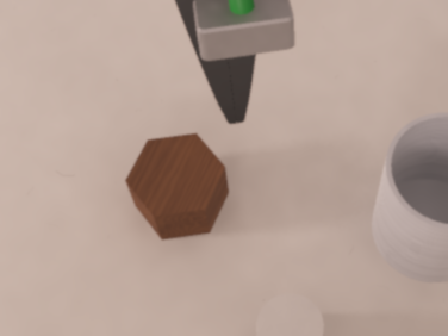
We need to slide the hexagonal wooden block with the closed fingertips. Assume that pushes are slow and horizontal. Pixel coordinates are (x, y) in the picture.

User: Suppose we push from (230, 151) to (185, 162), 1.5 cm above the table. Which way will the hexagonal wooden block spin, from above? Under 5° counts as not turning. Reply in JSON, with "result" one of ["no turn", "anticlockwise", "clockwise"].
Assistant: {"result": "anticlockwise"}
